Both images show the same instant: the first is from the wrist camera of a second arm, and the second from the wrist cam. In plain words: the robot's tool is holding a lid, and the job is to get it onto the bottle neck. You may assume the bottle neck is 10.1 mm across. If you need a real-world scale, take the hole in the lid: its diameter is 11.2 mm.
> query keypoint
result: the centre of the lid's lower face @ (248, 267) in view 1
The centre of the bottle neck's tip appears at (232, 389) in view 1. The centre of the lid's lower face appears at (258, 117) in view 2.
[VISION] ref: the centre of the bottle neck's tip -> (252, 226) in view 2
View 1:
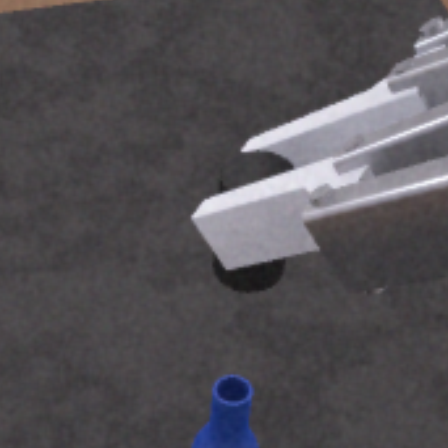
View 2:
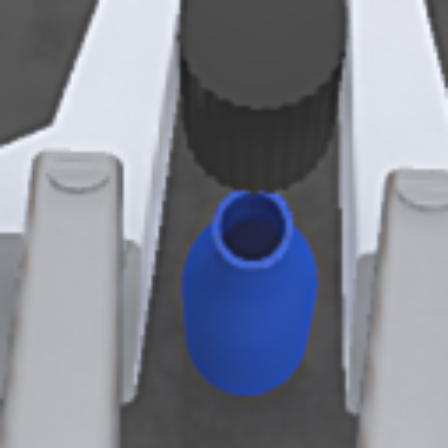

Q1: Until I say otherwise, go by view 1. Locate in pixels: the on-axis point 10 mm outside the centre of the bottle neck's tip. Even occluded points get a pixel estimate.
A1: (235, 364)
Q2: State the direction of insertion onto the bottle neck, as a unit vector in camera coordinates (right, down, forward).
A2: [0.04, 0.61, 0.79]
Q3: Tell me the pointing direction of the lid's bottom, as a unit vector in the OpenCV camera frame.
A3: [0.05, 0.61, 0.79]
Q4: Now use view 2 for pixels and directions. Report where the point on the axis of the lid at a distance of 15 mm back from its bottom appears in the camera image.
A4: (261, 67)
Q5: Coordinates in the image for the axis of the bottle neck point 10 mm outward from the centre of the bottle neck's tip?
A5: (253, 204)
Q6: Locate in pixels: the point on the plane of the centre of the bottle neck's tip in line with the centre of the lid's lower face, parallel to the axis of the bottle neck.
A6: (252, 228)
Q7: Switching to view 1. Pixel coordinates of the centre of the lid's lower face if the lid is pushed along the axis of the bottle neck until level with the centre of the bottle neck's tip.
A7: (233, 390)
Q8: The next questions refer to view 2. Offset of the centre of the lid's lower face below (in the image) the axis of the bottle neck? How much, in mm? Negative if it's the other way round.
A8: 0.2
